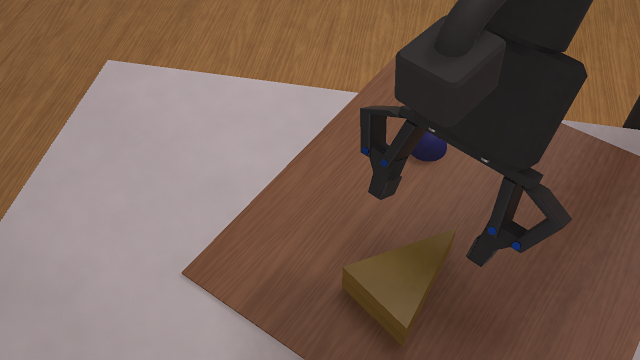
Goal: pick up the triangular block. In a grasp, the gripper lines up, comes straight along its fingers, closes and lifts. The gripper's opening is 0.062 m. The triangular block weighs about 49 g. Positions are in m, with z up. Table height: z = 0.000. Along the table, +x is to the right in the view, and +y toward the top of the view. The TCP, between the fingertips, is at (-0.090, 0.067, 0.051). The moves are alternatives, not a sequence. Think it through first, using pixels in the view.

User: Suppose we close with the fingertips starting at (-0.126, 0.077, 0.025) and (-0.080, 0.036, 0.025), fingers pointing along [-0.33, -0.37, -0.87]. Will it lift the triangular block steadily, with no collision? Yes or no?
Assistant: Open fingertips: (365, 234) and (443, 289)
Their height above the table: 0.025 m
Way in: clear.
The fingers overlap it by 0.006 m from their tips.
They meet a corner or a slope.
That's too steep for friction to hold.
Answer: No

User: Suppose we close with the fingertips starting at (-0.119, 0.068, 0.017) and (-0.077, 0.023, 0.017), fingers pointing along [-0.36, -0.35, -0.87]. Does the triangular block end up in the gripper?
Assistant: Open fingertips: (375, 253) and (449, 315)
Their height above the table: 0.017 m
Way in: clear.
The fingers overlap it by 0.015 m from their tips.
Width at the pads: 0.040 m
Once gripped, the pads press on it about 20° from head-on.
Weight: about 49 g
Center of mass: (401, 282)
The pads can hold that.
Answer: Yes

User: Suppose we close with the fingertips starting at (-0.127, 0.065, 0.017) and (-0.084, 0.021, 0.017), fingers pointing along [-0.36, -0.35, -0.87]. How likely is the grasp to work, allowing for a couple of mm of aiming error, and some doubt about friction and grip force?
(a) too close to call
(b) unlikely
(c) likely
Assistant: Open fingertips: (363, 256) and (438, 318)
Their height above the table: 0.017 m
Way in: clear.
The fingers overlap it by 0.015 m from their tips.
Width at the pads: 0.045 m
Once gripped, the pads press on it about 20° from head-on.
Weight: about 49 g
Center of mass: (401, 282)
The pads can hold that.
Answer: c

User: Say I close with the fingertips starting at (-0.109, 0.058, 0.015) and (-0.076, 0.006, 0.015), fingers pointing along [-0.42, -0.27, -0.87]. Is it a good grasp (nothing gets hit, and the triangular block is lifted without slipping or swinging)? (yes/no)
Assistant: Open fingertips: (391, 266) and (453, 342)
Their height above the table: 0.015 m
Way in: a finger hits the triangular block at (410, 245).
Answer: no

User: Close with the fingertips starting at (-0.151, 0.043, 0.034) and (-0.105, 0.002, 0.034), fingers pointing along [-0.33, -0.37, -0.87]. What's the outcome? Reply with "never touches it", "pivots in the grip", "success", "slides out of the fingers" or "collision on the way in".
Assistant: Open fingertips: (327, 271) and (409, 334)
Their height above the table: 0.034 m
Way in: clear.
Between the pads: nothing. They close 0.010 m to the side of it.
Answer: never touches it

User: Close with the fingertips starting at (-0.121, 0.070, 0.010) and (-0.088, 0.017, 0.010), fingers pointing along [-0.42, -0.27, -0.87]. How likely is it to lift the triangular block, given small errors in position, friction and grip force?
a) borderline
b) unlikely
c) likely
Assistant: Open fingertips: (372, 255) and (431, 328)
Their height above the table: 0.010 m
Way in: clear.
The fingers overlap it by 0.023 m from their tips.
Width at the pads: 0.044 m
Once gripped, the pads press on it about 20° from head-on.
Weight: about 49 g
Center of mass: (401, 282)
The pads can hold that.
Answer: c
